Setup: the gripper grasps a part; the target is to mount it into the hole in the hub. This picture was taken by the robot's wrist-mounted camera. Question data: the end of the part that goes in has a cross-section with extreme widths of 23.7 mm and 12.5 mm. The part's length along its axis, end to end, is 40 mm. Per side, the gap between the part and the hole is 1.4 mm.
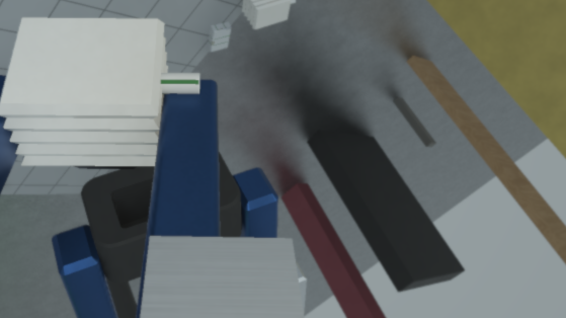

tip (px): (108, 156)
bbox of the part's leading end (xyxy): [80, 144, 135, 169]
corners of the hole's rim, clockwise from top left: (109, 192), (189, 165), (206, 200), (121, 229)
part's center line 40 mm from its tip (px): (83, 60)
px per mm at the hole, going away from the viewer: 2.5
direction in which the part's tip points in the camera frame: [-0.01, 0.60, 0.80]
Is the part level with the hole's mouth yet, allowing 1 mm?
no
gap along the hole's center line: 30 mm
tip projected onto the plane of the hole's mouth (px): (125, 226)
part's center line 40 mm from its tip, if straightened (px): (77, 32)
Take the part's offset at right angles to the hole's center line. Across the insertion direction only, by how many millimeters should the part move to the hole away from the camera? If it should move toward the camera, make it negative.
+8 mm
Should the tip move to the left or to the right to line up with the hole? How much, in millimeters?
right, 11 mm
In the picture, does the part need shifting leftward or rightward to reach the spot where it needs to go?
It needs shifting rightward.
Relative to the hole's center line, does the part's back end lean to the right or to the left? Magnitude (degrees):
0°
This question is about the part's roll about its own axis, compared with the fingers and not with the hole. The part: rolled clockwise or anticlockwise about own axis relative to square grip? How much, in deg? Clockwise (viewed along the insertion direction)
0°
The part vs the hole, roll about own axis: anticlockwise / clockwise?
clockwise
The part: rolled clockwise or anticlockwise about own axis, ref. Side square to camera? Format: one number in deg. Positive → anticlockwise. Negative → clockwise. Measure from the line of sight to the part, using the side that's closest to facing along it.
-18
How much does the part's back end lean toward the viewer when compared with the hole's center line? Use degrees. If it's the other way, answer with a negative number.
13
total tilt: 13°
